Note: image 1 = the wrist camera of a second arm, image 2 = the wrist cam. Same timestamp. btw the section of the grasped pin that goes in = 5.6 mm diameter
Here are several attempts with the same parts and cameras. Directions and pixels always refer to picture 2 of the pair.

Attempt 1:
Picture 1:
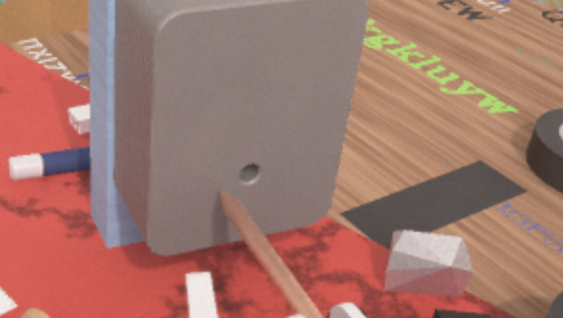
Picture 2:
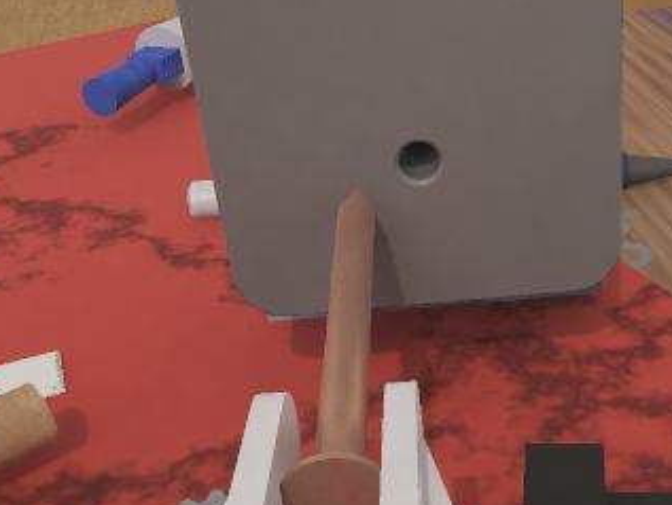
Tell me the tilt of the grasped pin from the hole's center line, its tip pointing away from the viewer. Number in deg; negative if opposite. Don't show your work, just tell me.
0
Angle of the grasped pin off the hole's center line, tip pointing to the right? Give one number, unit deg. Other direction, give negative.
0
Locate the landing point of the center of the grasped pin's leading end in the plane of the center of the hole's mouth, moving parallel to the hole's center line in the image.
(357, 187)
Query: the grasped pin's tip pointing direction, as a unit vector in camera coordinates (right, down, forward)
[-0.07, -0.50, 0.86]

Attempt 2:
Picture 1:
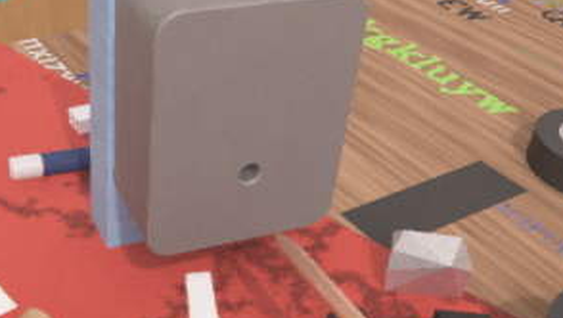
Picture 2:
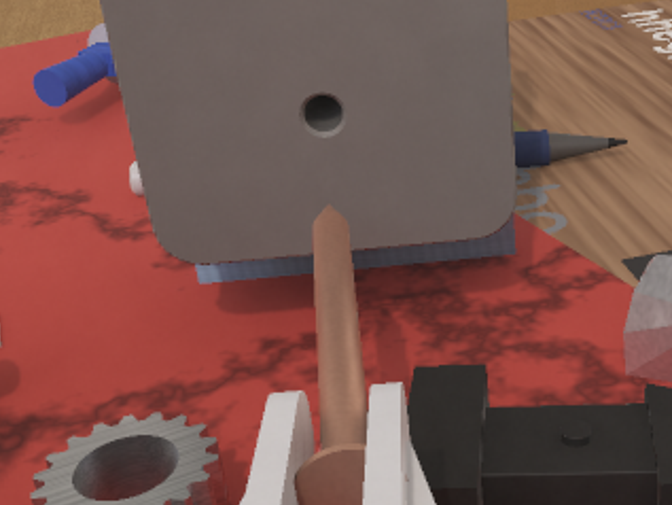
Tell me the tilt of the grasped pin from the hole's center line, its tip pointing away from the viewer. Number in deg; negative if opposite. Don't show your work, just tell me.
2
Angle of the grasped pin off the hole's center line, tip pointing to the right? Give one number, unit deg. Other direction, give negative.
-4
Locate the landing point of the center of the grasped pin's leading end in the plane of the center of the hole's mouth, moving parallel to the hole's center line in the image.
(333, 163)
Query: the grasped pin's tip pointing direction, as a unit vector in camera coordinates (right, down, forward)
[-0.15, -0.46, 0.88]

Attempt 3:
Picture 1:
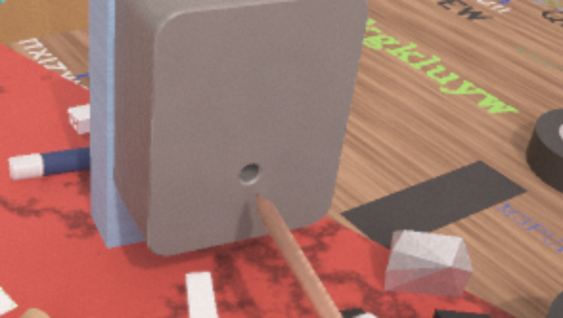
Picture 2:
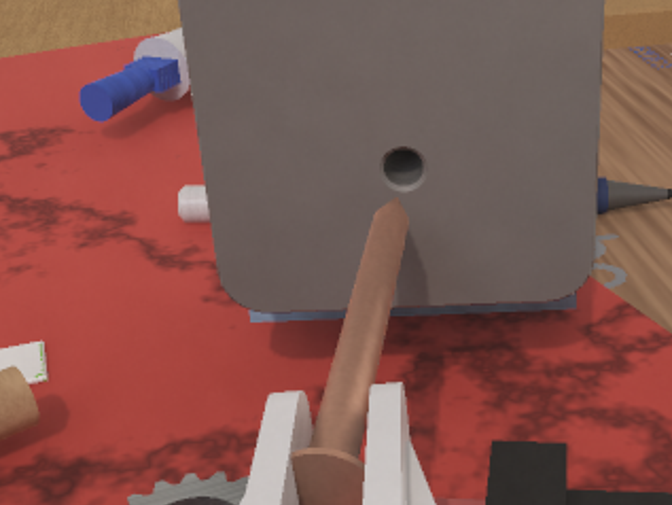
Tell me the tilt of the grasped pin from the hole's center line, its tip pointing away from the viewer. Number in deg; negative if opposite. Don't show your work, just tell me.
0
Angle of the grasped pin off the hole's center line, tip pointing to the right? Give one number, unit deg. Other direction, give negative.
5
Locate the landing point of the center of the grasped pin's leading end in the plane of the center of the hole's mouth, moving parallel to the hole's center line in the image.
(396, 180)
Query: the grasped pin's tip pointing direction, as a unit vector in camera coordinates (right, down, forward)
[0.03, -0.48, 0.88]

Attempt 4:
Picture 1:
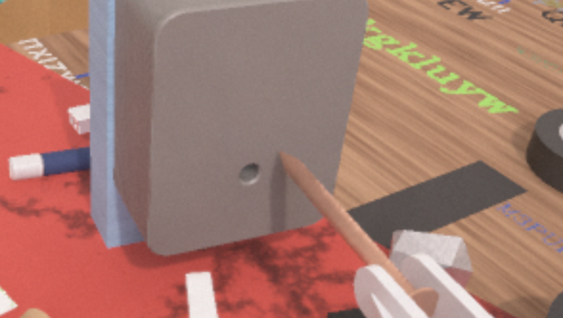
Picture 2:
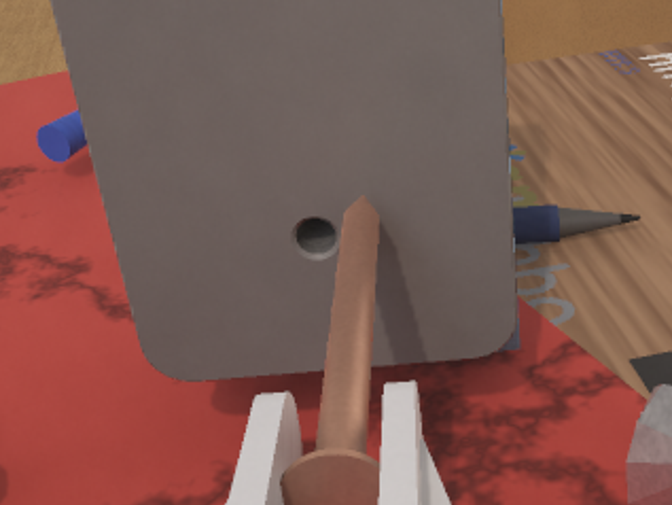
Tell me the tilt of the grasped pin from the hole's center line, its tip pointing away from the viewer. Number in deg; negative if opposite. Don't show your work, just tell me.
1
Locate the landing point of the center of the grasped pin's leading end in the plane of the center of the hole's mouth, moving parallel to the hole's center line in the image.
(363, 193)
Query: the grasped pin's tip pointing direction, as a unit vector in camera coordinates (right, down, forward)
[-0.06, -0.48, 0.87]
